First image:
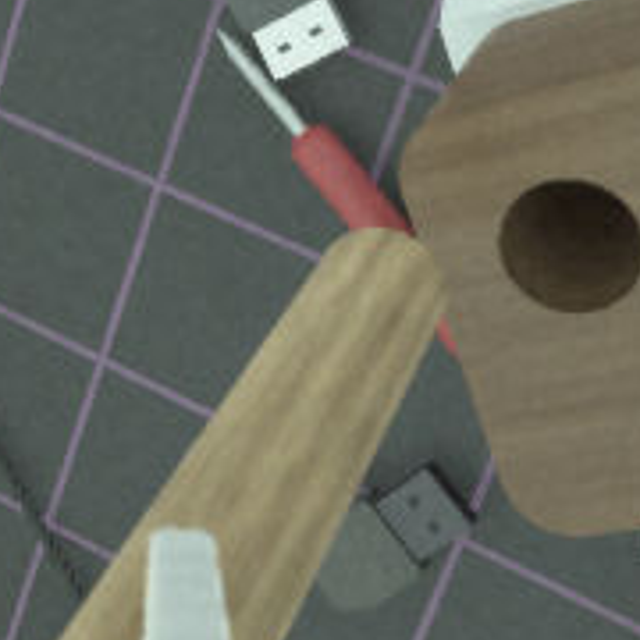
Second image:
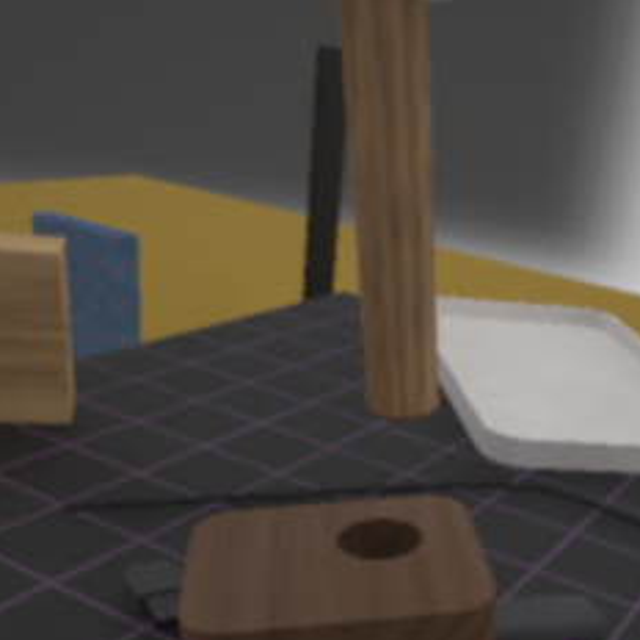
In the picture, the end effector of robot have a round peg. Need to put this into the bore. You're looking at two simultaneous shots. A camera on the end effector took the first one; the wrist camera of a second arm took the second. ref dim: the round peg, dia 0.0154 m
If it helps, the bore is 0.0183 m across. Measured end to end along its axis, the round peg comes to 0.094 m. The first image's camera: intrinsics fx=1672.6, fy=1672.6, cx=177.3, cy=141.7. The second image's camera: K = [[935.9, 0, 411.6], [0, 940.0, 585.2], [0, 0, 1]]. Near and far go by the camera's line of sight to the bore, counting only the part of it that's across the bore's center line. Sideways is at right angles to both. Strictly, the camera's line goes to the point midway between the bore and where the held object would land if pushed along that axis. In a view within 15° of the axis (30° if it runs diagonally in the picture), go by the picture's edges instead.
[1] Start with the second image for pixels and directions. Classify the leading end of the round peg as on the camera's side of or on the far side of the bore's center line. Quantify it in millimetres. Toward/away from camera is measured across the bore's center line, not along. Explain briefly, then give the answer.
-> The second image: tip at (404, 412), bore at (379, 538)
The first image: tip at (385, 281), bore at (571, 247)
Let g be the gap along the axis, d the offset away from the second image's camera, and s the offset to the right in the second image
s ≈ 6.6 mm
In the second image it looks 26.7 mm out along the axis: 0.88 g + 0.48 d - 0.01 s = 26.7
In the first image it looks -18.5 mm across the axis (right is positive): -0.86 d - 0.51 s = -18.5
Solving: g = 20.8 mm, d = 17.6 mm
Answer: far side, 17.6 mm
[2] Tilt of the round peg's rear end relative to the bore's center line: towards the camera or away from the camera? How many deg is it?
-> 0 deg
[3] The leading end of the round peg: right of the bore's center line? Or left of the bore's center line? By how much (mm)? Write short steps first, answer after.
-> Tip at (404, 412), bore at (379, 538)
Gap along the axis ≈ 20.9 mm
Pushed straight in, it lands at (407, 499)
Its miss has a component of 29.9 px right
Scale that way ≈ 4.55 px/mm
Offset = 29.9 / 4.55 = 6.6 mm
Answer: right, 6.6 mm
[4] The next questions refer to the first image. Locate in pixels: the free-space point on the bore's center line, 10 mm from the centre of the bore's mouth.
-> (559, 277)
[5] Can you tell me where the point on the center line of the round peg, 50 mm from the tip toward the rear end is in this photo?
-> (258, 499)
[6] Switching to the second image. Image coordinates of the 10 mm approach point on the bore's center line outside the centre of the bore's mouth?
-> (377, 495)
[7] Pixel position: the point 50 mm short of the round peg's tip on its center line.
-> (390, 159)
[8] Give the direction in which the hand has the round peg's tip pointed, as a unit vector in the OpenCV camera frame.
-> [0.05, 0.85, 0.52]
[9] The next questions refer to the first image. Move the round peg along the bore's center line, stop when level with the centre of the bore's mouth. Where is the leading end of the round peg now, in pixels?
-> (424, 219)
